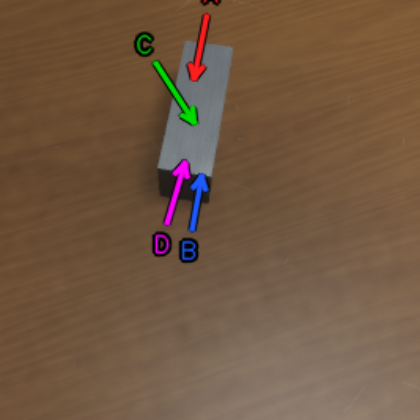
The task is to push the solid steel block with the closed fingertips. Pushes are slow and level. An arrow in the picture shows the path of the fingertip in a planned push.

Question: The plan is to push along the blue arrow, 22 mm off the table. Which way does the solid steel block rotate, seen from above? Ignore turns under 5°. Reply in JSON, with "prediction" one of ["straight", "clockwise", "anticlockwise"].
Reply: {"prediction": "straight"}
